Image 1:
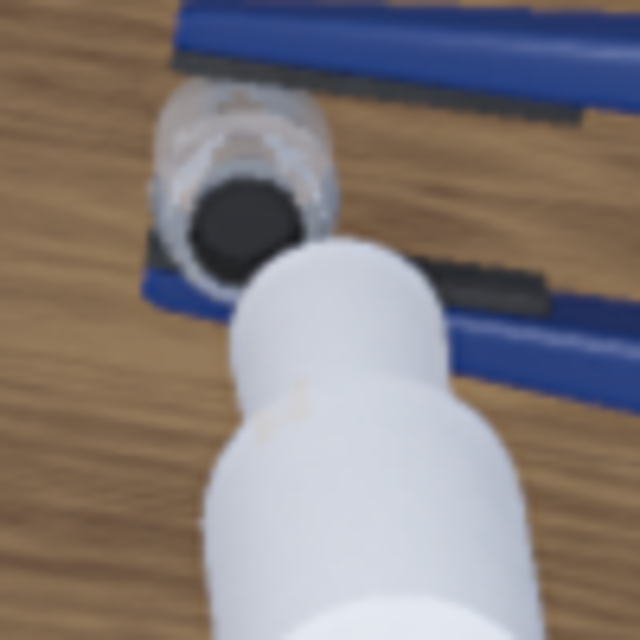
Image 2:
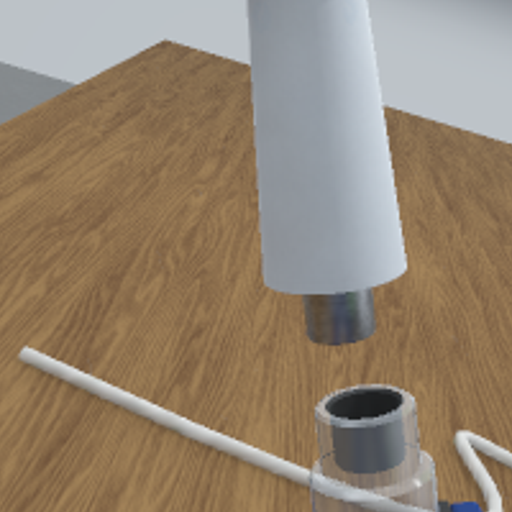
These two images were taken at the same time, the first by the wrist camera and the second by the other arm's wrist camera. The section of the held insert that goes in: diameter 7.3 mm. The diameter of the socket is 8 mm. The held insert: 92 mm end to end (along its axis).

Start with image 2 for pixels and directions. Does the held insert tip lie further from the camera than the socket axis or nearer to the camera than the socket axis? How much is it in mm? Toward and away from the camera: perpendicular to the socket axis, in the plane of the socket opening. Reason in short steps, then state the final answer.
Image 2: tip at (341, 333), socket at (364, 402)
Image 1: tip at (333, 312), socket at (246, 233)
Let g be the gap along the axis, d the offset away from image 2's camera, and s the offset to the right in image 2
s ≈ -1.6 mm
In image 2 it looks 7.3 mm out along the axis: 0.92 g + 0.39 d = 7.3
In image 1 it looks 5.8 mm across the axis (right is positive): -0.98 d + 0.19 s = 5.8
Solving: g = 10.6 mm, d = -6.2 mm
Answer: 6.2 mm nearer

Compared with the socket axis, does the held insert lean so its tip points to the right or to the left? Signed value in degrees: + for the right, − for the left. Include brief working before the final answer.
Tip at (341, 333)
30 mm back along its center line: (310, 40)
If it were straight, that would be at (309, 40)
The difference has a component of 1.1 px to the right
At about 10.37 px/mm, that's 1.1 / 10.37 = 0.1 mm
Its rear end leans asin(0.1 / 30) = 0° that way
Answer: 0

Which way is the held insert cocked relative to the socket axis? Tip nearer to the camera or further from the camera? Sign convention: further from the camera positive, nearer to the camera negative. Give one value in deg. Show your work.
If it were straight, the held insert would be seen about 71° from end-on
It's seen about 71° from end-on
Its rear end leans 71 - 71 = 0°
Answer: 0
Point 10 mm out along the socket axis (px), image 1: (248, 276)
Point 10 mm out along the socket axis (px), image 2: (355, 317)
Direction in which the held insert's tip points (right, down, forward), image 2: [0.09, 0.96, 0.26]
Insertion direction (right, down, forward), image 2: [0.10, 0.96, 0.26]
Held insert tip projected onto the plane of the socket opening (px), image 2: (351, 427)
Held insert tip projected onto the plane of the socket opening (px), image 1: (327, 265)

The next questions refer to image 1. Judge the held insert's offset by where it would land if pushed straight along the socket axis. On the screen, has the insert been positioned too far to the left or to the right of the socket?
It has been positioned too far to the right.

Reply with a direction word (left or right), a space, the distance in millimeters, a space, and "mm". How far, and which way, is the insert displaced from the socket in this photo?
right 5.7 mm
